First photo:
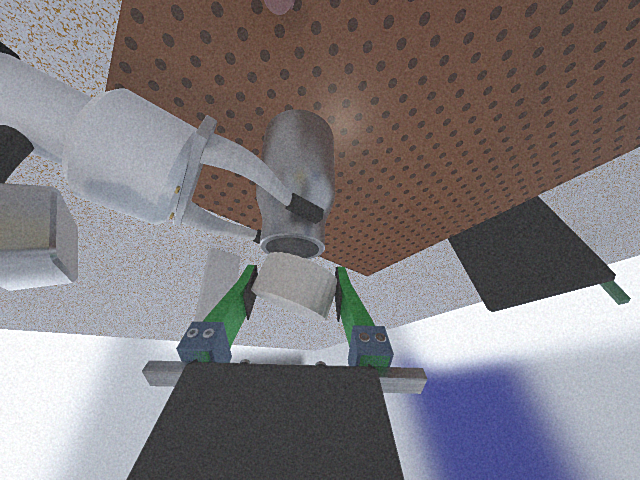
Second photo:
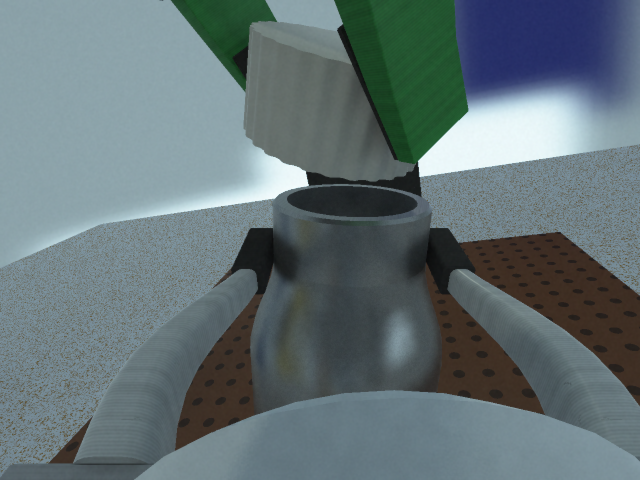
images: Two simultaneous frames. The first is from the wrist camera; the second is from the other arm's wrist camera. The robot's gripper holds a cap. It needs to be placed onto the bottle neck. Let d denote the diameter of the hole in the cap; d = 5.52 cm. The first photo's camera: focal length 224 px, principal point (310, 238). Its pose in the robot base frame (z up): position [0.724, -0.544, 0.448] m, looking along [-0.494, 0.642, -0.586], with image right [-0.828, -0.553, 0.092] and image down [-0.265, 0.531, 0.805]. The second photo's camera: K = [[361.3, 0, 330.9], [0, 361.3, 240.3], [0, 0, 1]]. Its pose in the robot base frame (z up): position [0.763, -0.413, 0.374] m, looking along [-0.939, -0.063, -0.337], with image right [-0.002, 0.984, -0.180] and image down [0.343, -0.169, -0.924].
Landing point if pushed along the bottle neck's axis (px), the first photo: (303, 248)
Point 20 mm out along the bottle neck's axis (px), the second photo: (354, 138)
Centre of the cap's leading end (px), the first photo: (302, 270)
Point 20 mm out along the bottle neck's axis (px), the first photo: (291, 272)
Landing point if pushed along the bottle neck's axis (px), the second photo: (330, 194)
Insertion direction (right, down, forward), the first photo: [0.02, -0.90, 0.44]
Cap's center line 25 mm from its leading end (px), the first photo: (289, 301)
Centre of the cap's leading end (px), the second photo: (332, 139)
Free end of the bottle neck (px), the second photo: (351, 199)

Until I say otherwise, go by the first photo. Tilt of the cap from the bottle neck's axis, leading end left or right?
Right

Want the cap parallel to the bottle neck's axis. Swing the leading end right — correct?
No
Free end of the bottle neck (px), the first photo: (292, 249)

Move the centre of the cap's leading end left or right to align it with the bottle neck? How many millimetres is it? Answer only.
Left, 8.7 mm

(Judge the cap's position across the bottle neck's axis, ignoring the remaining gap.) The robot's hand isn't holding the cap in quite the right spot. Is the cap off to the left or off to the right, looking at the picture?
It's off to the right.
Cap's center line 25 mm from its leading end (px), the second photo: (349, 59)
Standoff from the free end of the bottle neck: 19.2 mm

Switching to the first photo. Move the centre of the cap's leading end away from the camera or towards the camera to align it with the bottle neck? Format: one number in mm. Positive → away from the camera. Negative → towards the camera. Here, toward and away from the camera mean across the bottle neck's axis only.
3.4

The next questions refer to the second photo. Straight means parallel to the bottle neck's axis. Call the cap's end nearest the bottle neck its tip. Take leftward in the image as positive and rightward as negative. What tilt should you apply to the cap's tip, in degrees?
-11°

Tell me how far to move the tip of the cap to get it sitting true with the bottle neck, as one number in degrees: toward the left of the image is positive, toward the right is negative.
-11°
